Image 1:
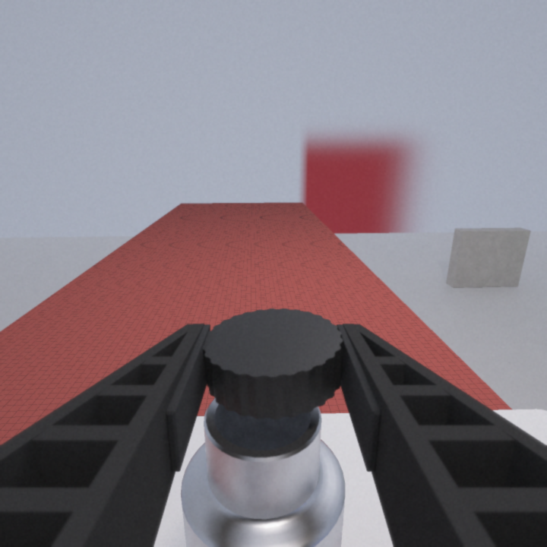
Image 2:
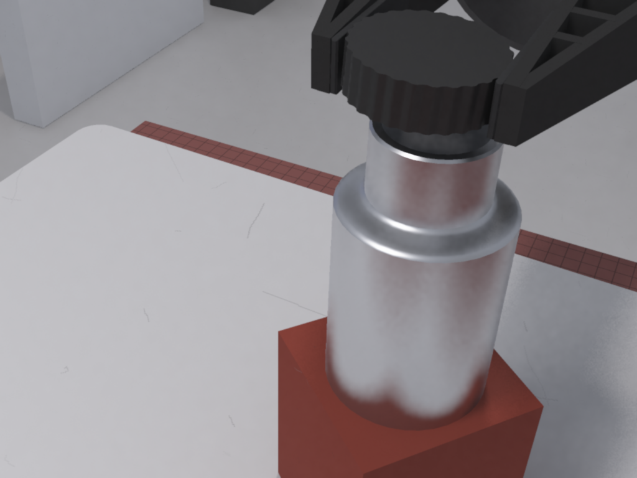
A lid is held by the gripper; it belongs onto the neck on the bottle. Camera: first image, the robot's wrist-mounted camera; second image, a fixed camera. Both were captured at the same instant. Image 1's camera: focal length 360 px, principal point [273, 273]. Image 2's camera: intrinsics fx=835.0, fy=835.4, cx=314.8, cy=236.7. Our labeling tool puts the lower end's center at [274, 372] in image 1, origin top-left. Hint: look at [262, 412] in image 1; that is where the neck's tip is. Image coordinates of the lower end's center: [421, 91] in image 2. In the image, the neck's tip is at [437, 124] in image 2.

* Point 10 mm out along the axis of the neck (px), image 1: [262, 381]
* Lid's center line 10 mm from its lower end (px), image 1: [272, 341]
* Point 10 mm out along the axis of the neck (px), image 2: [442, 87]
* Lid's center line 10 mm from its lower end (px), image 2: [428, 51]
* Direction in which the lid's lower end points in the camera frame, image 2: [-0.07, 0.77, 0.63]
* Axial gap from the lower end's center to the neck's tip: 9.9 mm
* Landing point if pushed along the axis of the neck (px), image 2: [417, 129]
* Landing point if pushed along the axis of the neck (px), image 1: [274, 402]
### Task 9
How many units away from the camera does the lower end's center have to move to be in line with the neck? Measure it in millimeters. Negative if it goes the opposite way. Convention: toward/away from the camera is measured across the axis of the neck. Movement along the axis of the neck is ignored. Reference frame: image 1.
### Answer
-4.3
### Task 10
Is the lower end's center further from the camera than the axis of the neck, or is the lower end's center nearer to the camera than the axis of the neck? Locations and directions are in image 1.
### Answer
Further
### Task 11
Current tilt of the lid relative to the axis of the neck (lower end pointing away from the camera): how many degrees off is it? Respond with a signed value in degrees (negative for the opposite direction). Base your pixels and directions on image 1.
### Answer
0
